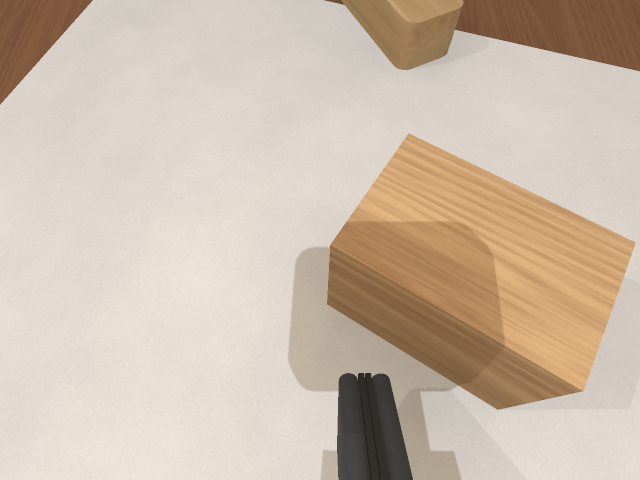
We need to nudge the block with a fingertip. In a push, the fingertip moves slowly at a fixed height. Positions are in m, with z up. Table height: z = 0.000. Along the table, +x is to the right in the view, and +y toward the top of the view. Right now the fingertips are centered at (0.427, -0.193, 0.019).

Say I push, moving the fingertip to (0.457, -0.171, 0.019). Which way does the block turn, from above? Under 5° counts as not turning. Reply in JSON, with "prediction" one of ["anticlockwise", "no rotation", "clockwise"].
{"prediction": "anticlockwise"}

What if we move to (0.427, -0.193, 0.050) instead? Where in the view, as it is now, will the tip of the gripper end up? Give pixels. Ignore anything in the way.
(378, 400)

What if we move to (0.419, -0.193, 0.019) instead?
(327, 414)

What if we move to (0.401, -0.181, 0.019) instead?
(253, 359)

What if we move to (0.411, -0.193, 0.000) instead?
(297, 419)
